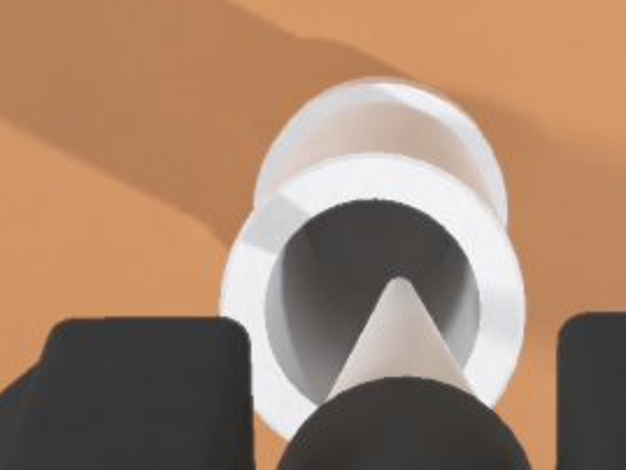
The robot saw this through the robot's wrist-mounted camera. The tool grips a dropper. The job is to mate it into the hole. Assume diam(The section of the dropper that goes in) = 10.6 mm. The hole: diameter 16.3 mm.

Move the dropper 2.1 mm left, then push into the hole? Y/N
Yes. It's already straight, so go ahead.
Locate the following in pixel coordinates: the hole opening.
[372, 309]
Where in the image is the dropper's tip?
[399, 292]
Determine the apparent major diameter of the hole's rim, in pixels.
223
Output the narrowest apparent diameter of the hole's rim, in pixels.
214
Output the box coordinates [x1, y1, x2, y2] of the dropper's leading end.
[385, 277, 413, 307]
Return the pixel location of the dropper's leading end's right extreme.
[413, 292]
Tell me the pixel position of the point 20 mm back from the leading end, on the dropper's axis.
[400, 353]
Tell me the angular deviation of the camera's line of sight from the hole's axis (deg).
11.0
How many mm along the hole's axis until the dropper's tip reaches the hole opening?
Can't tell exactly when looking along the axis: roughly 0 to 11 mm. A look from the side would help.
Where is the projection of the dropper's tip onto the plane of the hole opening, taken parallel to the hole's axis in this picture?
[399, 289]
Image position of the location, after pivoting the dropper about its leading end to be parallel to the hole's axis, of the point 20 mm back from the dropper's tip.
[399, 352]
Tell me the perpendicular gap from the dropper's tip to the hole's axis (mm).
2.5
